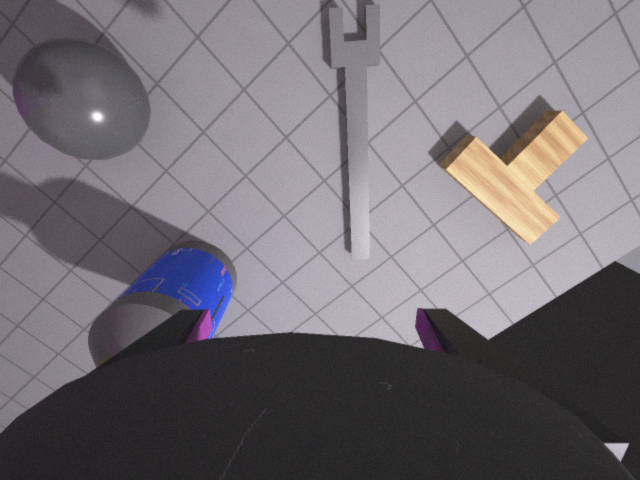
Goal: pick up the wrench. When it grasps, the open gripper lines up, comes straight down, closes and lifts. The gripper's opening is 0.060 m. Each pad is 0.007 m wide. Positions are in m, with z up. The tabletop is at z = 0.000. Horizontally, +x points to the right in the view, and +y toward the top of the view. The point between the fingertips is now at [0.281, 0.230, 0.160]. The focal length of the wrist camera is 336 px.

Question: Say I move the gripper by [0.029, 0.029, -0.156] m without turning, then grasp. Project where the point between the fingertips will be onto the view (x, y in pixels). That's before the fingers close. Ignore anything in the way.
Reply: [359, 151]

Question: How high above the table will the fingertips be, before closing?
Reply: 0.004 m

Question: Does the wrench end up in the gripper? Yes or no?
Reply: Yes
